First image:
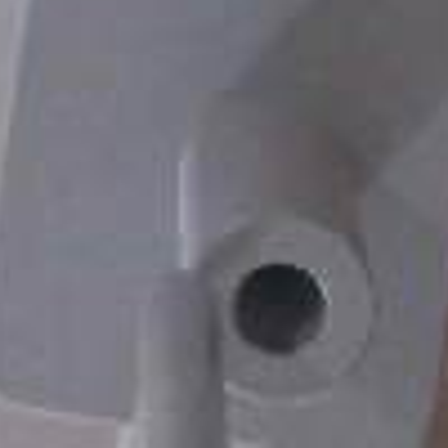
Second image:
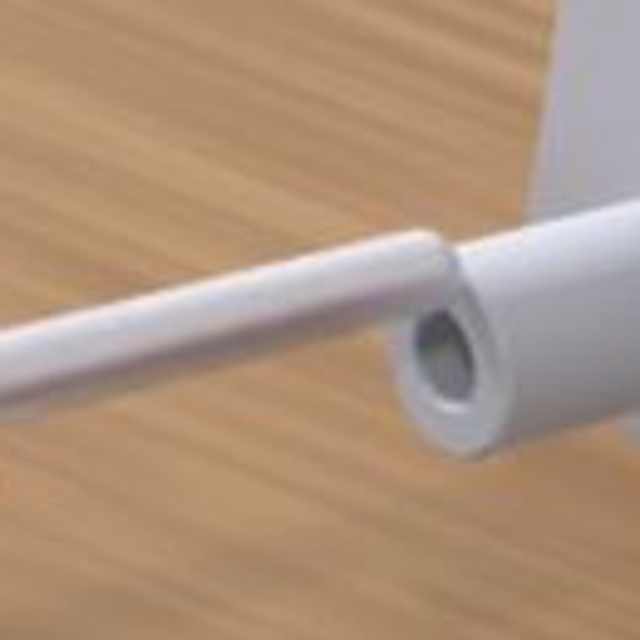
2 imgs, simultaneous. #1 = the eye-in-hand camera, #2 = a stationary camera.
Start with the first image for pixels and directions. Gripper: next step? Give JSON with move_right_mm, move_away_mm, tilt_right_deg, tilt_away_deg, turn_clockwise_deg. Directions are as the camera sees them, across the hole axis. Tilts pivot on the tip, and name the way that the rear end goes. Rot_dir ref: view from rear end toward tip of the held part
{"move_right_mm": 7.0, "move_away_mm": 1.6, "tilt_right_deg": 0, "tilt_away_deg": 0, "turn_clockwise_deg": 0}
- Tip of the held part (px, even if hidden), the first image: [179, 295]
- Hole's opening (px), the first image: [280, 309]
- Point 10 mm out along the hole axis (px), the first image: [289, 378]
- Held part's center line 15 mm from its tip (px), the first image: [181, 402]
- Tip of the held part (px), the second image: [454, 264]
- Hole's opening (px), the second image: [443, 358]
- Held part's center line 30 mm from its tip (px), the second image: [37, 370]
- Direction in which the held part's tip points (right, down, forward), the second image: [0.71, -0.22, 0.67]
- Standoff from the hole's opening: 0.1 mm
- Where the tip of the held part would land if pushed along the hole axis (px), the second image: [456, 263]
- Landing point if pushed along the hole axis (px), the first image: [179, 294]

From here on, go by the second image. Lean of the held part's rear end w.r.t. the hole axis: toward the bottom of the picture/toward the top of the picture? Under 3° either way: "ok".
ok

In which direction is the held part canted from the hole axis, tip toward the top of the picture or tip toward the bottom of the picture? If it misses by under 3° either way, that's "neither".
neither
